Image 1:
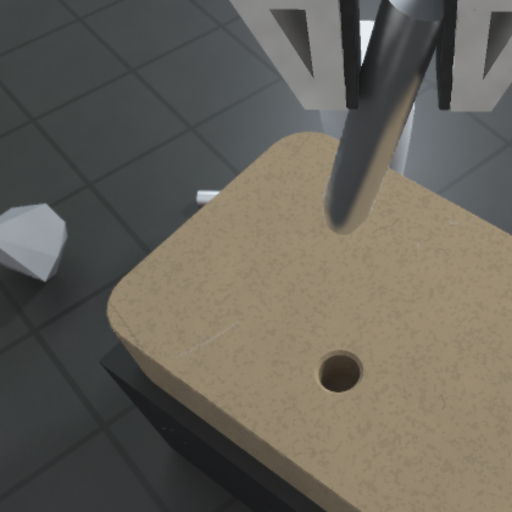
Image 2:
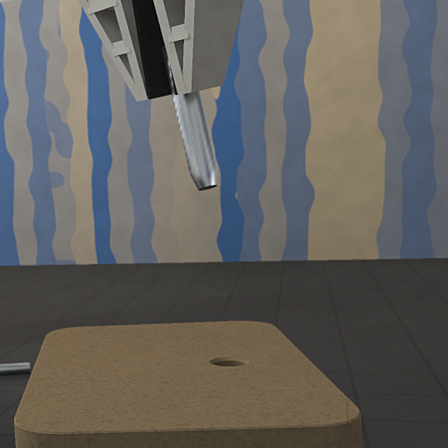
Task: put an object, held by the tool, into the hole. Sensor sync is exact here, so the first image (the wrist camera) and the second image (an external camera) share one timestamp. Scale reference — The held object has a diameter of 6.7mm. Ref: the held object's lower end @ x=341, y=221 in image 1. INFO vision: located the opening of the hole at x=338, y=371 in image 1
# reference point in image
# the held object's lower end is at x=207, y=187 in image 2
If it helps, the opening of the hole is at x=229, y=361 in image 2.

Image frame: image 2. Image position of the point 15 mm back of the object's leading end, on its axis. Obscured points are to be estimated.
x=193, y=126
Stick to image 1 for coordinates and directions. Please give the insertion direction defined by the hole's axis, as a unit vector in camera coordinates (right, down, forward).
[-0.02, 0.50, 0.87]
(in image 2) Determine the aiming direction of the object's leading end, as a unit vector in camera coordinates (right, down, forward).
[0.21, 0.98, -0.08]
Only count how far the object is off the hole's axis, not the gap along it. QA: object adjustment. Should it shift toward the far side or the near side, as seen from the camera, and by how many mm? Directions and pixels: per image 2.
Near side, 0.7 mm
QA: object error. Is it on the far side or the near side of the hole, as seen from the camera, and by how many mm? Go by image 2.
Far side, 0.7 mm
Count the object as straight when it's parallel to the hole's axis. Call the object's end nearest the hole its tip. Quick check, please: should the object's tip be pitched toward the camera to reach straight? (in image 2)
No
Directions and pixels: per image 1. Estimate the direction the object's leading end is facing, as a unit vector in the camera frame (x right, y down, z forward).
[-0.30, 0.49, 0.82]
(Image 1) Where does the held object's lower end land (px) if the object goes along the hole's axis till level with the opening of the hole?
x=357, y=359
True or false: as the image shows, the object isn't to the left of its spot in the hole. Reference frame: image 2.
False
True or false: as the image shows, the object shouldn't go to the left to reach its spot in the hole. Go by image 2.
True
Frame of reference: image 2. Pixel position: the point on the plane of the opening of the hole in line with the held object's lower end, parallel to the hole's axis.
x=211, y=361
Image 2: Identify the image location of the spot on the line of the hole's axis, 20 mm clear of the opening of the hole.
x=228, y=279
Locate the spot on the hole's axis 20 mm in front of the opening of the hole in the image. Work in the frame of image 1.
x=329, y=318
